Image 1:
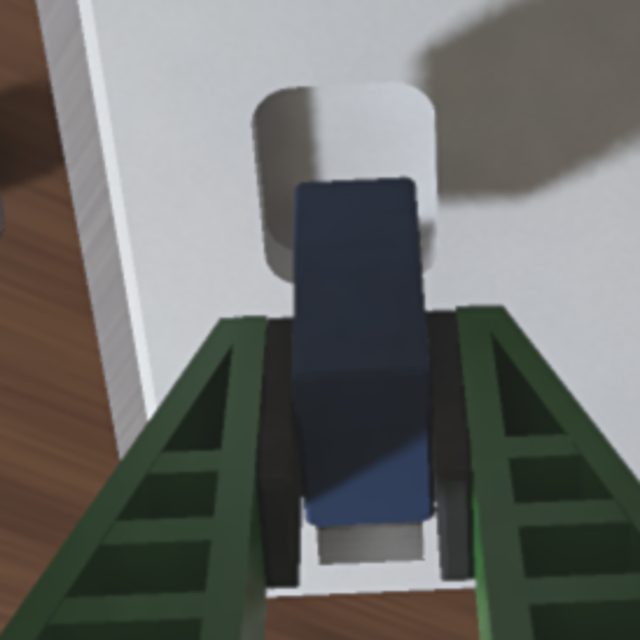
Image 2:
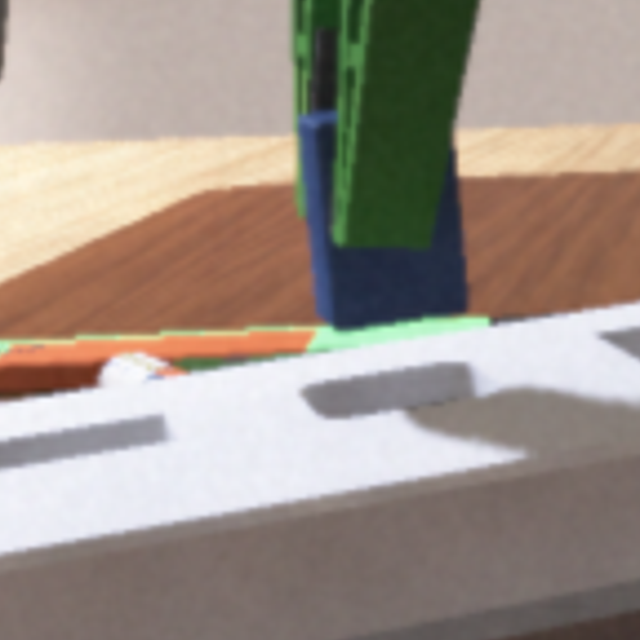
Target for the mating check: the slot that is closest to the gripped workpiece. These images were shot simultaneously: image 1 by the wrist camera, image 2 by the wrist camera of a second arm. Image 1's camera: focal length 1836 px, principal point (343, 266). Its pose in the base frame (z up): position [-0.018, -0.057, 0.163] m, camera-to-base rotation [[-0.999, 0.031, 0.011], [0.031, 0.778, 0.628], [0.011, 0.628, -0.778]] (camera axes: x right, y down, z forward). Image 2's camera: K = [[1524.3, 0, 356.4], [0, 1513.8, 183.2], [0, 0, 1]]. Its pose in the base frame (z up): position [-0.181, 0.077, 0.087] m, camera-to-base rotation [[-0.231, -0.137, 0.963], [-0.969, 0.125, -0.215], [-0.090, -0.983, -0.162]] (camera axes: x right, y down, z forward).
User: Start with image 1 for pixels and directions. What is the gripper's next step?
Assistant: It's lined up and straight, so guide it straight in.
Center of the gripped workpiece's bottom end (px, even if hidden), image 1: (359, 253)
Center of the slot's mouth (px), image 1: (347, 188)
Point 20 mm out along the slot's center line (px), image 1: (350, 340)
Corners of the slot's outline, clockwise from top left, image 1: (247, 89), (434, 79), (439, 280), (268, 288)
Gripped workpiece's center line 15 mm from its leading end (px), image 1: (363, 375)
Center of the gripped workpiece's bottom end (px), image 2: (392, 315)
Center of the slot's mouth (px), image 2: (397, 388)
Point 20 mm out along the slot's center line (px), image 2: (382, 219)
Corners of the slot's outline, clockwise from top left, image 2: (292, 385), (464, 357), (509, 391), (322, 423)
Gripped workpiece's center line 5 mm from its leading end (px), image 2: (388, 272)
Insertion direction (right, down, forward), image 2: [0.09, 0.98, 0.16]
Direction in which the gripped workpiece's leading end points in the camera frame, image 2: [0.09, 0.98, 0.17]
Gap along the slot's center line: 9 mm
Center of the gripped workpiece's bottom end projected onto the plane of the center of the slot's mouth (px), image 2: (399, 390)
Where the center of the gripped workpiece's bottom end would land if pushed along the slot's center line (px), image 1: (357, 188)
